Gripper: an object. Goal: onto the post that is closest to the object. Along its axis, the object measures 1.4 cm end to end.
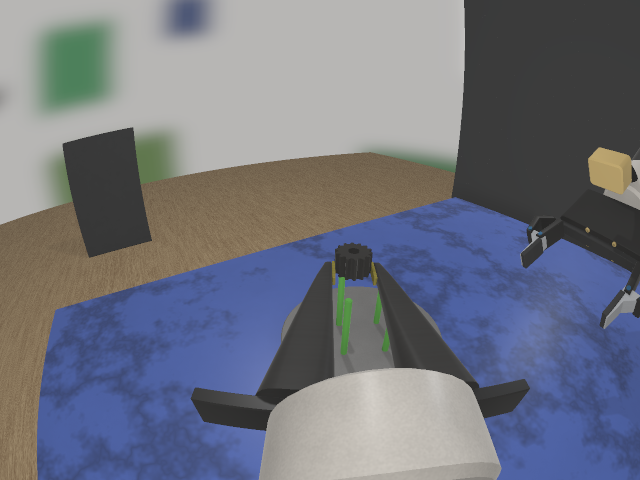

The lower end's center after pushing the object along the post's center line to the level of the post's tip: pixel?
[349, 301]

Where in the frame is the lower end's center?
[352, 270]

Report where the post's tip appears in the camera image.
[348, 299]

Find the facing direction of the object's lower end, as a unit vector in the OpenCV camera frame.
[-0.01, 0.90, 0.43]

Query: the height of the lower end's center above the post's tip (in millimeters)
24 mm

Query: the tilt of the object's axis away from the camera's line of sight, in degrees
58°

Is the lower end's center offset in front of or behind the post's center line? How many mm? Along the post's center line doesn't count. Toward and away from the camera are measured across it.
in front, 1 mm

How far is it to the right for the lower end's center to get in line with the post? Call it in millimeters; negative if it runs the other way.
-1

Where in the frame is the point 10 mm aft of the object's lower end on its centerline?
[353, 256]

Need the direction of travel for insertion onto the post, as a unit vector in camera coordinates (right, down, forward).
[-0.01, 0.90, 0.43]
